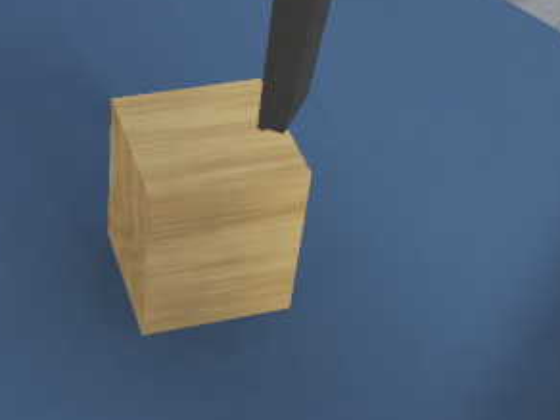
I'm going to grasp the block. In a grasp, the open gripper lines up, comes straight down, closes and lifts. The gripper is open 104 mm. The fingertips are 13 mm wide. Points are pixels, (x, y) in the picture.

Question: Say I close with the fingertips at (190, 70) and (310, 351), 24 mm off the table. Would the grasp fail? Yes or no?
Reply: No
